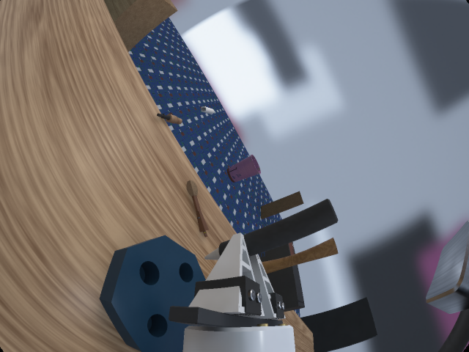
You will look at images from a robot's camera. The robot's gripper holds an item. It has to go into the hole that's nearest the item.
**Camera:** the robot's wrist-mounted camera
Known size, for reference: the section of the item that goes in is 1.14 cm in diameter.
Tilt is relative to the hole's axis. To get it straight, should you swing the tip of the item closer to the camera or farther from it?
closer
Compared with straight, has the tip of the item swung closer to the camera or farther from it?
farther
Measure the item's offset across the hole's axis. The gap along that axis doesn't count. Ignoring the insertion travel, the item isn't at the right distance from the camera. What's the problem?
It's too close to the camera.
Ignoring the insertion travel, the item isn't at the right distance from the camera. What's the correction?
Move it farther from the camera.
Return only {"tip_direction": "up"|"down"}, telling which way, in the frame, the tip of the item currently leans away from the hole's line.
{"tip_direction": "down"}
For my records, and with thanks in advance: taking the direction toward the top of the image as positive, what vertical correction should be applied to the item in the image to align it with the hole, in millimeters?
-9.4 mm
